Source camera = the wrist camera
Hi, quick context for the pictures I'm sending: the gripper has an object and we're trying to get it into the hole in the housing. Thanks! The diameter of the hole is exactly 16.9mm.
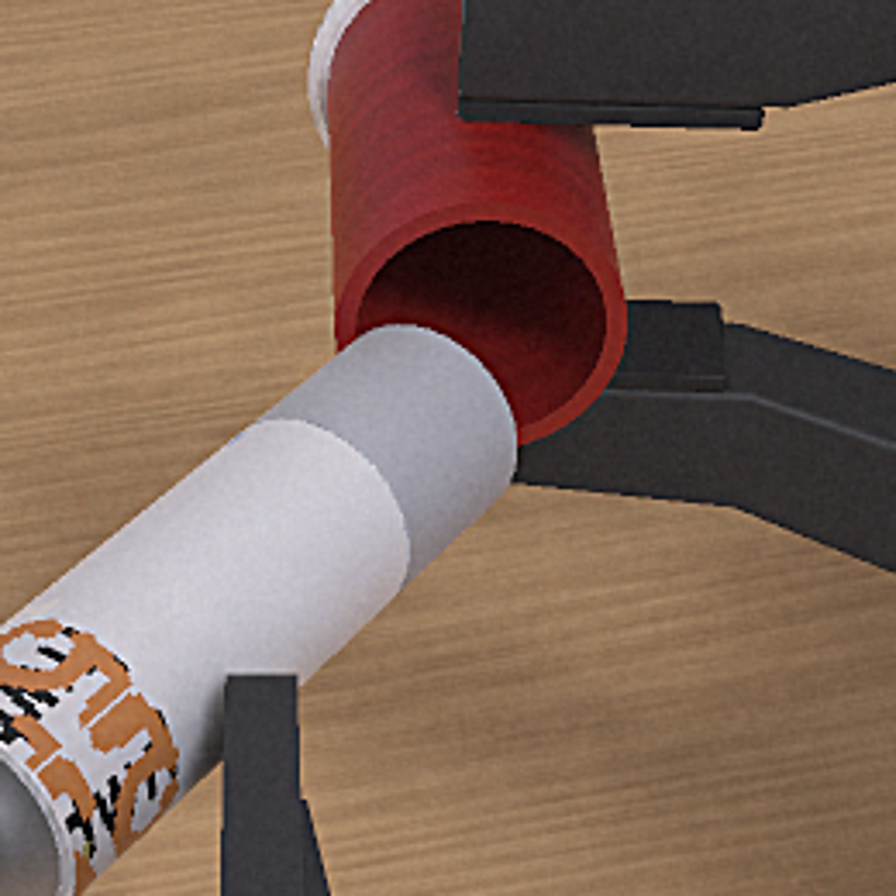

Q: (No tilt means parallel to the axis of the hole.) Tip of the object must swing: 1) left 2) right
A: 1
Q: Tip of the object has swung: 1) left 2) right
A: 2
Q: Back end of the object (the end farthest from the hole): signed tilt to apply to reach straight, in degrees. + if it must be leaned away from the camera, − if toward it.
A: 7°
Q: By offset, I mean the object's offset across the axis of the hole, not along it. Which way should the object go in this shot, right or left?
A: It should go right.
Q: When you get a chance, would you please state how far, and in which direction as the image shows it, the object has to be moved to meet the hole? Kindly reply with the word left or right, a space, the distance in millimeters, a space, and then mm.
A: right 4 mm
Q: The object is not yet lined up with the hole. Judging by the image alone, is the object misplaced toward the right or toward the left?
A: Toward the left
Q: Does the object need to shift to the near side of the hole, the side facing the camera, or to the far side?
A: near
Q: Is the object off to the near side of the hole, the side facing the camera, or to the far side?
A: far
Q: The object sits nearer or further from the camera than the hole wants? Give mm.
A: Further, 4 mm.
